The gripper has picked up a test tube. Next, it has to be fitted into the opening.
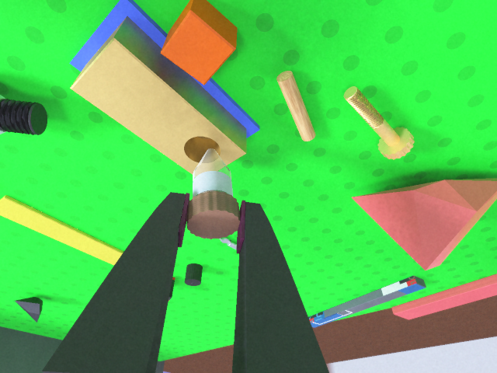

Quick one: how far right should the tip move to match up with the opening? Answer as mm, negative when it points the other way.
-5
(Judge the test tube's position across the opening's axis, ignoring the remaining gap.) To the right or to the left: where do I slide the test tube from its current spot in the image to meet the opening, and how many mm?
To the left, 5 mm
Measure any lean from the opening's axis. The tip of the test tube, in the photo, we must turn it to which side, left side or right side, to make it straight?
right
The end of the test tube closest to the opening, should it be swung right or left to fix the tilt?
It should be swung right.
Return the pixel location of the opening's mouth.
(202, 150)
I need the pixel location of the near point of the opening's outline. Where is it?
(203, 136)
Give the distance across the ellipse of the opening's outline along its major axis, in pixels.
37 px
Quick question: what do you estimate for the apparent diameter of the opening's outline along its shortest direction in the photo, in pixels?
27 px
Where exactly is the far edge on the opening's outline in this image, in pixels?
(200, 163)
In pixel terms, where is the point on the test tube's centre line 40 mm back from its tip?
(213, 212)
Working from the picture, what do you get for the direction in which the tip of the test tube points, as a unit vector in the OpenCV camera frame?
[-0.10, -0.77, 0.63]
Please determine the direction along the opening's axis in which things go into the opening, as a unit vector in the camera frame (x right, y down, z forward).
[0.00, -0.76, 0.65]
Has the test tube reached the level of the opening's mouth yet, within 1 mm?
yes
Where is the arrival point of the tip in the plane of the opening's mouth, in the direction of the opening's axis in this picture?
(211, 151)
